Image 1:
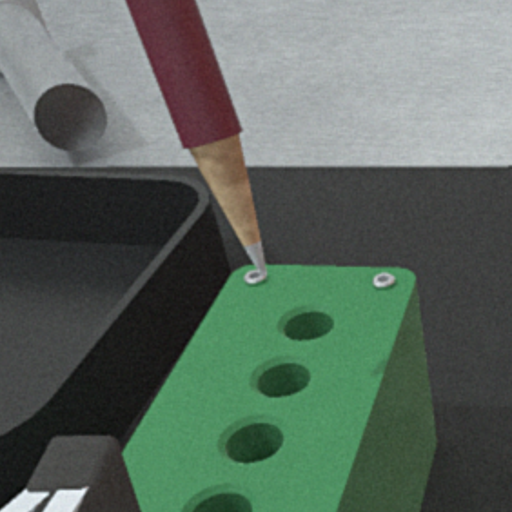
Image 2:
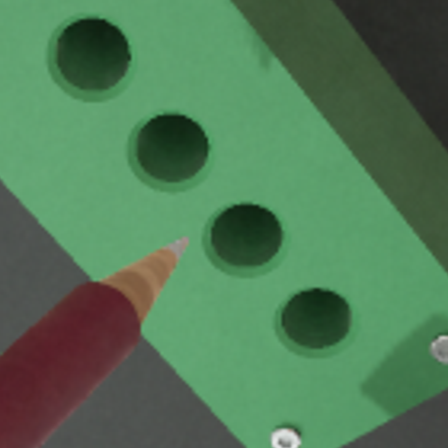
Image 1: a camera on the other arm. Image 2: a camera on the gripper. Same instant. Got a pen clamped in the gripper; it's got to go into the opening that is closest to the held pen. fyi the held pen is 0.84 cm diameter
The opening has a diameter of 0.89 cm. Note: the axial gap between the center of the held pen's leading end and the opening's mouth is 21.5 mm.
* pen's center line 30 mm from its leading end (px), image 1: [183, 61]
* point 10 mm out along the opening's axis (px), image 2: [161, 188]

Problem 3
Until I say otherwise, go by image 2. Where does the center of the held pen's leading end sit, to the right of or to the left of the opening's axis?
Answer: right

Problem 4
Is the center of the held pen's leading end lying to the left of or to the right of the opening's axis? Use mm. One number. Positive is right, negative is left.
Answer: 3.9
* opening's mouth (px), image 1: [282, 375]
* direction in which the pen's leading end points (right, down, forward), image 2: [0.50, -0.51, 0.70]

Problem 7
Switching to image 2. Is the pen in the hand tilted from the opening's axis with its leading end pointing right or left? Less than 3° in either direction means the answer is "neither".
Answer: right
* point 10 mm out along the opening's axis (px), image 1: [269, 326]
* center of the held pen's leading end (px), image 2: [185, 239]
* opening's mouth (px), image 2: [171, 151]
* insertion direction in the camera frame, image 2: [0.20, -0.60, 0.78]
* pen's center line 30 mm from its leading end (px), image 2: [51, 369]
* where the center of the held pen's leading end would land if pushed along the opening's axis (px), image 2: [203, 155]
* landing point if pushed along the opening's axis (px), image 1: [293, 387]
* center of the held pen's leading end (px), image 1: [264, 275]
